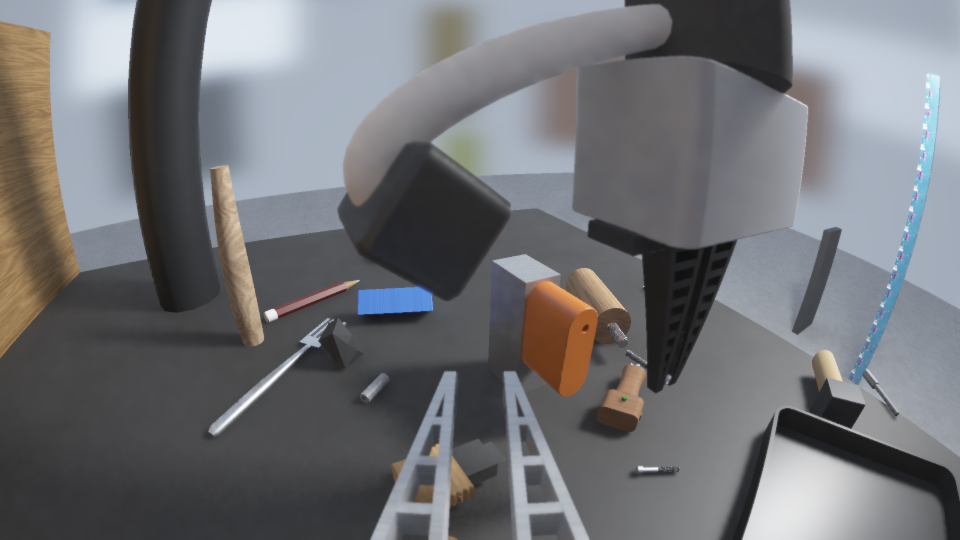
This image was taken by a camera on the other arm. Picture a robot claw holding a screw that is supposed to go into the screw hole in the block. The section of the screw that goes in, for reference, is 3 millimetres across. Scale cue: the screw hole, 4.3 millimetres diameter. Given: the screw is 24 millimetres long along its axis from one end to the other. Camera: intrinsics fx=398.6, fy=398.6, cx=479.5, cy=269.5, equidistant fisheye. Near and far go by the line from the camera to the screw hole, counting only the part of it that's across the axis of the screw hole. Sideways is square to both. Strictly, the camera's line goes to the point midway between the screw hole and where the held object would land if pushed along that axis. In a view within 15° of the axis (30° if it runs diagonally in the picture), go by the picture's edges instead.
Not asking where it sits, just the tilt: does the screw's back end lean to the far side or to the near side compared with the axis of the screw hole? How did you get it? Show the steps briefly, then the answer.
Leading end at (626, 352)
20 mm back along its center line: (661, 376)
If it were straight, that would be at (659, 374)
The difference has a component of 3.2 px to the far side
At about 0.85 px/mm, that's 3.2 / 0.85 = 3.8 mm
Its back end leans asin(3.8 / 20) = 11° that way, so its leading end points to the near side
Final answer: Far side

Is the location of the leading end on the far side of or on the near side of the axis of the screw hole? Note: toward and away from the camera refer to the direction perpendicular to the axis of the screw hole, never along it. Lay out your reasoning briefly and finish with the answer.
Leading end at (626, 352), screw hole at (585, 328)
Gap along the axis ≈ 25.6 mm
Pushed straight in, it lands at (589, 327)
Its miss has a component of 2.4 px to the far side
Scale that way ≈ 1.15 px/mm
Offset = 2.4 / 1.15 = 2.1 mm
Final answer: Far side
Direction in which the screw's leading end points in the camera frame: [-0.61, -0.43, 0.66]
